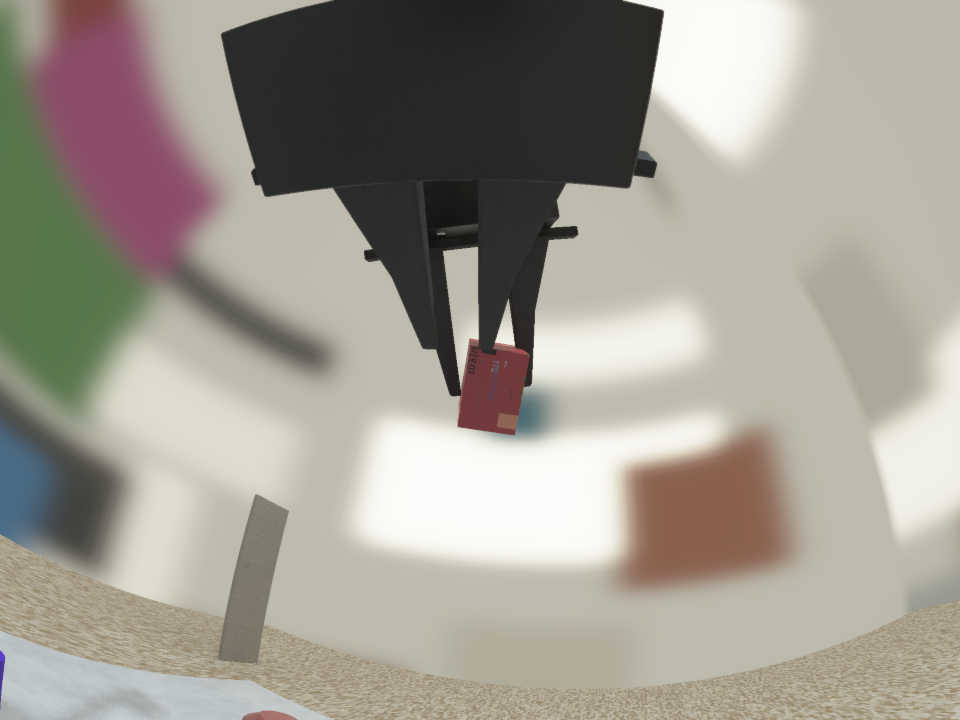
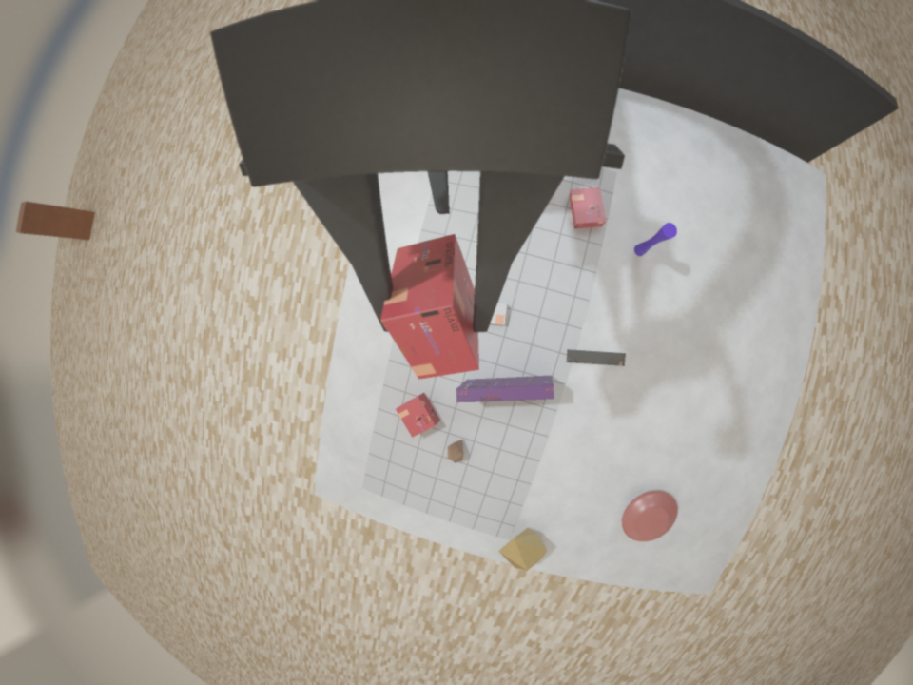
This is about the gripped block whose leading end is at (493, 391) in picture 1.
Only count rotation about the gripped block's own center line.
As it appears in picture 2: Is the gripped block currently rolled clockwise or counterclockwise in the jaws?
counterclockwise

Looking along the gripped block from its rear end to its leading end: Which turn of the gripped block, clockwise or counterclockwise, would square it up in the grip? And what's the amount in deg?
clockwise, 17 degrees

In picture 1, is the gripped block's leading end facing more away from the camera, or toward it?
toward
